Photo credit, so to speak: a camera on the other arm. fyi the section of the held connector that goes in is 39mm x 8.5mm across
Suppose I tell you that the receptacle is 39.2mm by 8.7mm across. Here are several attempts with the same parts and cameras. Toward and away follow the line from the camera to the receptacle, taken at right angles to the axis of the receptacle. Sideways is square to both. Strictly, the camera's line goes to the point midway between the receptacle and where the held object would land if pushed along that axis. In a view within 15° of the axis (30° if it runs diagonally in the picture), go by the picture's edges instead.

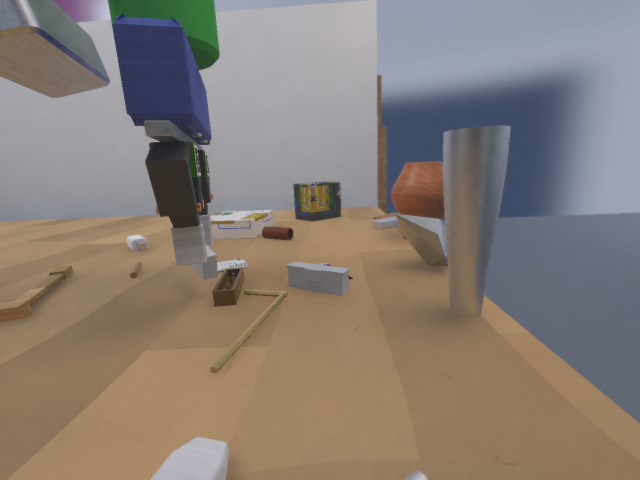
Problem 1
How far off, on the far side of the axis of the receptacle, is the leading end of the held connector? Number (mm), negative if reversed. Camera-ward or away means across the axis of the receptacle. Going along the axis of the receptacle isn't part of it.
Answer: 11.2
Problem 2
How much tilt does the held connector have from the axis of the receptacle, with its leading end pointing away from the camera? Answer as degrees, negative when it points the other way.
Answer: 7
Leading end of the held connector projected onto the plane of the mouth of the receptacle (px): [201, 277]

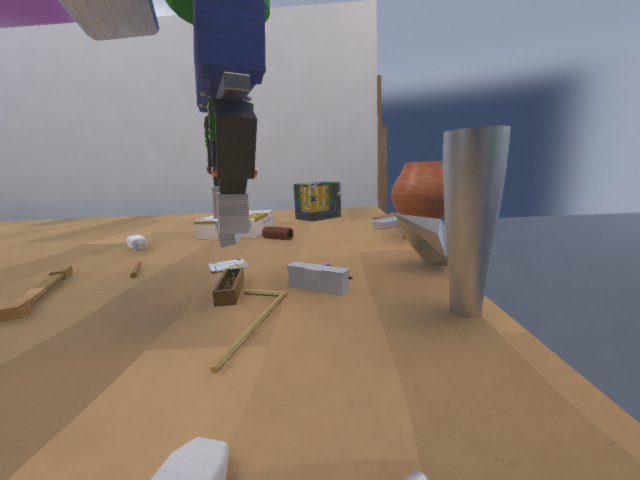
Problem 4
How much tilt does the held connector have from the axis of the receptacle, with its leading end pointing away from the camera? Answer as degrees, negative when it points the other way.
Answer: -4
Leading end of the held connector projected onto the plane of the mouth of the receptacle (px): [237, 277]

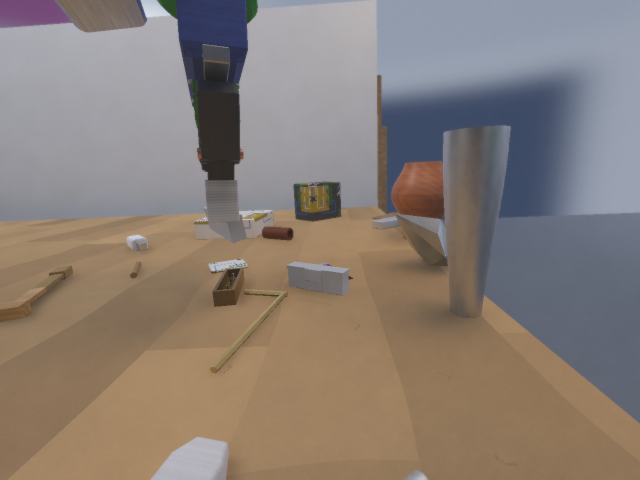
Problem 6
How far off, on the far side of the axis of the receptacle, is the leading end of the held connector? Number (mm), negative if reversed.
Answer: -2.5
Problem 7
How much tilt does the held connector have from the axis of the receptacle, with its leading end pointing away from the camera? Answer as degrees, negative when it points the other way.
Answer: 8
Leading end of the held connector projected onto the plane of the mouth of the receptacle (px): [232, 279]

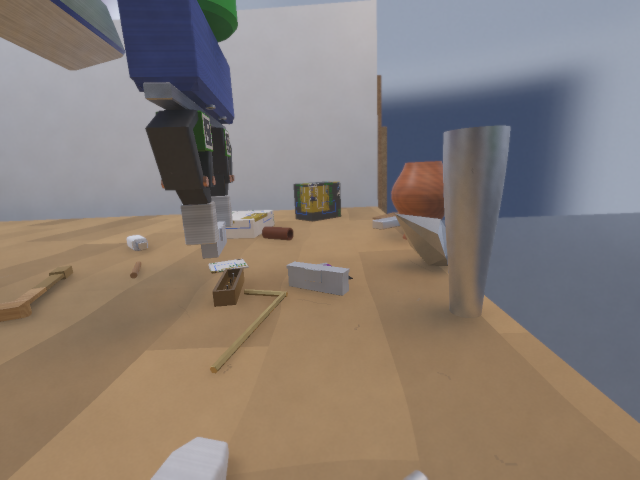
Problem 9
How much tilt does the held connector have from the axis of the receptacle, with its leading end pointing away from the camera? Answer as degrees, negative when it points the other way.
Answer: 0
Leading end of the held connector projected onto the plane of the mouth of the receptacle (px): [219, 279]

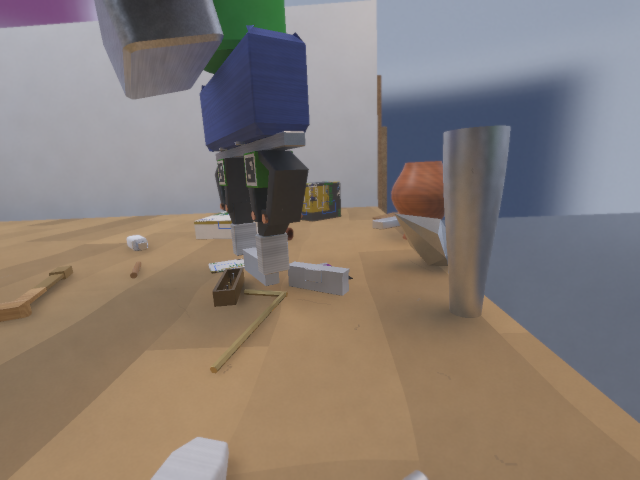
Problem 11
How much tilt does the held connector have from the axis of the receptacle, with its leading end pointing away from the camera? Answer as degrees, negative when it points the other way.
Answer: 0
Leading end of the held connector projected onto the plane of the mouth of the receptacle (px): [261, 276]

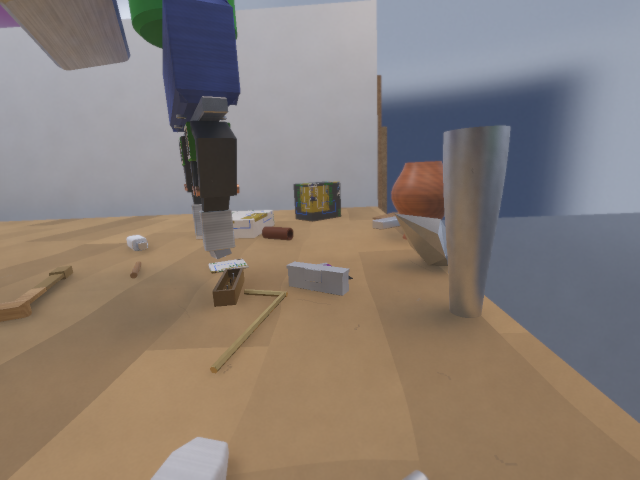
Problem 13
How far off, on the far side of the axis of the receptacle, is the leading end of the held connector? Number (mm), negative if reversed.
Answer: 1.5
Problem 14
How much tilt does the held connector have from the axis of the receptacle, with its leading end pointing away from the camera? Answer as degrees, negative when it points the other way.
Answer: -9
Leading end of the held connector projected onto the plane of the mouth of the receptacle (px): [223, 278]

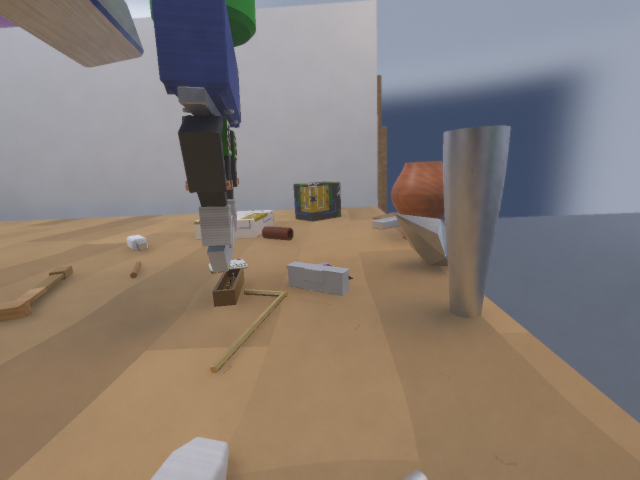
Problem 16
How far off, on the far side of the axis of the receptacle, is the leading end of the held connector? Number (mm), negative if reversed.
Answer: -2.2
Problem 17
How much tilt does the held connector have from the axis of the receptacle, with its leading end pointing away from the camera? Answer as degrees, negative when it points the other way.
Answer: 20
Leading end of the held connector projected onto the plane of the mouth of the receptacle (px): [228, 279]

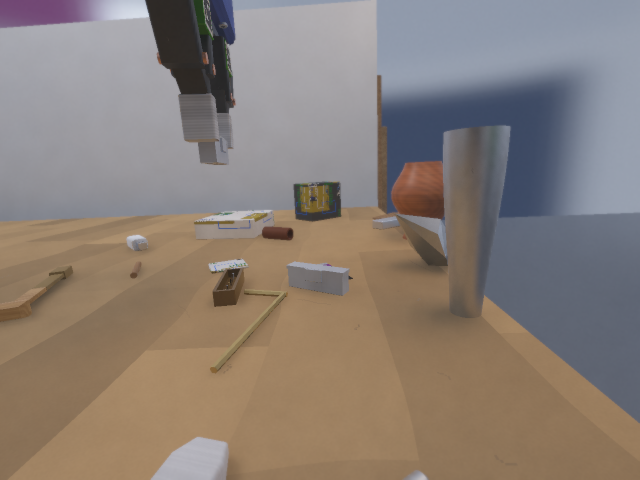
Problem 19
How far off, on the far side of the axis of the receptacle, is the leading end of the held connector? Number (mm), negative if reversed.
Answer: 0.0
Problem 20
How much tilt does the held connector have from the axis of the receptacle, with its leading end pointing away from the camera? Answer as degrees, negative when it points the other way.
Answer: 0
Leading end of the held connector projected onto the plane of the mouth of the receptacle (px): [229, 278]
